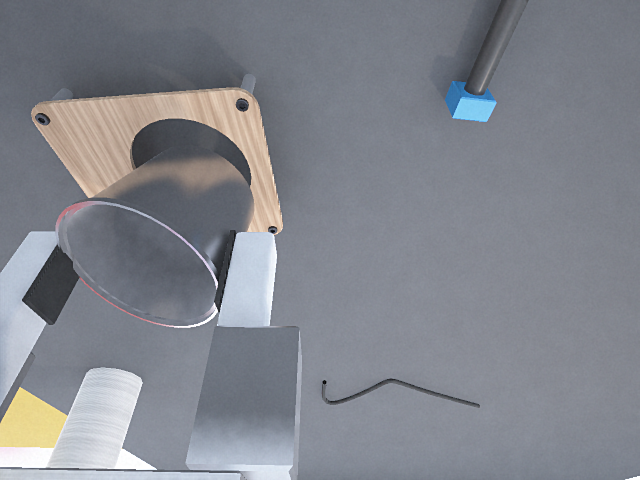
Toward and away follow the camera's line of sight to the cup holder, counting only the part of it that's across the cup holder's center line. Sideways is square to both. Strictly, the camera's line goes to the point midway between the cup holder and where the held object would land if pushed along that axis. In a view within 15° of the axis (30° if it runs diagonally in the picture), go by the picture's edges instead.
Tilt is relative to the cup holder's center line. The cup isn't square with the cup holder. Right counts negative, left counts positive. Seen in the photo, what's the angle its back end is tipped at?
14°

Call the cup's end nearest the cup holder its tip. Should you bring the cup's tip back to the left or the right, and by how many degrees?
The left, 14°

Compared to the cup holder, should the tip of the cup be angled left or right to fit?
Left.

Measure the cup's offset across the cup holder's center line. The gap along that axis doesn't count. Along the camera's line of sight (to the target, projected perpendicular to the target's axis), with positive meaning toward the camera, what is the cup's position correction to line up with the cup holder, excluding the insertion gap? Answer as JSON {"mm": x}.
{"mm": 5.3}

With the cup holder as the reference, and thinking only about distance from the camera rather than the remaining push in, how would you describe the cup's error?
Further from the camera than the target

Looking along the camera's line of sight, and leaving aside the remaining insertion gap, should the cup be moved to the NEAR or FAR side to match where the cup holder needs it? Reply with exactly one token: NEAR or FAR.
NEAR

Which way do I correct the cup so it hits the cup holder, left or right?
left

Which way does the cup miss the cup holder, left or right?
right

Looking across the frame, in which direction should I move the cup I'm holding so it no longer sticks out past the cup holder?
To the left.
